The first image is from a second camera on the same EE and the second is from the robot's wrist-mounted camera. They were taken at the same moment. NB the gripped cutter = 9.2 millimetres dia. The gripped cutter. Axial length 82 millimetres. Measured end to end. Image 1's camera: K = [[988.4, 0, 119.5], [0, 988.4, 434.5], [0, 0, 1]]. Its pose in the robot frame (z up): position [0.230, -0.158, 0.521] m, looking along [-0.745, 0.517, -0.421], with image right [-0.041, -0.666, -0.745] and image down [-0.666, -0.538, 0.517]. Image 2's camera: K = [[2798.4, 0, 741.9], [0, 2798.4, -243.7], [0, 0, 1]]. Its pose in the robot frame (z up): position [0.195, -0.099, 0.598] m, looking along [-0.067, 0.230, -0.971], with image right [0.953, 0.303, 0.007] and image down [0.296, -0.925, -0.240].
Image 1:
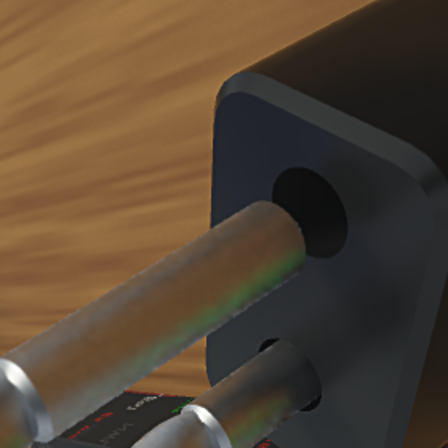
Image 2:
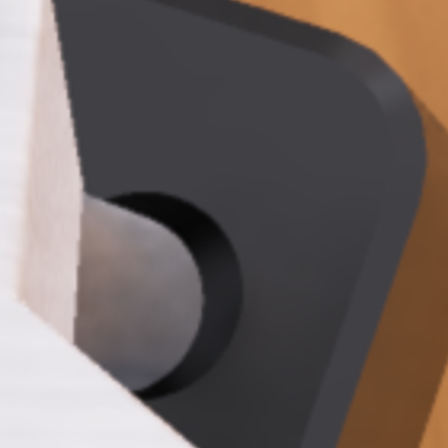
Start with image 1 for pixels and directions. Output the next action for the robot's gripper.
It's lined up and straight, so guide it straight in.
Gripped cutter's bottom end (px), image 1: (279, 236)
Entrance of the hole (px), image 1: (308, 213)
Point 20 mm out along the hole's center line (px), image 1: (181, 295)
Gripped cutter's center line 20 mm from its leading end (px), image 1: (145, 322)
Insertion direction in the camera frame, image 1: [0.74, -0.52, 0.42]
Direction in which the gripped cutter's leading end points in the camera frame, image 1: [0.74, -0.52, 0.42]
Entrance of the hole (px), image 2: (139, 295)
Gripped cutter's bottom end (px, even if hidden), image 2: (117, 304)
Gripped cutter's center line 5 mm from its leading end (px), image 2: (96, 299)
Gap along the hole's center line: 6 mm
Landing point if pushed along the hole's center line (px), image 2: (139, 309)
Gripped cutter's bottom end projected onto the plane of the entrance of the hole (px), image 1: (313, 214)

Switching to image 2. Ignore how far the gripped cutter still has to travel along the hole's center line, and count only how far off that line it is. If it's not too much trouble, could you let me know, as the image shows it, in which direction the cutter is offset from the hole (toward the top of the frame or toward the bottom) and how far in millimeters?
Toward the bottom of the frame, 1 mm

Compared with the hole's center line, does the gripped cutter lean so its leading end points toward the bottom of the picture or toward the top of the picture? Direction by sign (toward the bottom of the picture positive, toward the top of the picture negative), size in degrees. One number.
0

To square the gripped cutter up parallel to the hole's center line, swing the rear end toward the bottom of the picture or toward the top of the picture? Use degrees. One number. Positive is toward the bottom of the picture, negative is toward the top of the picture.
0
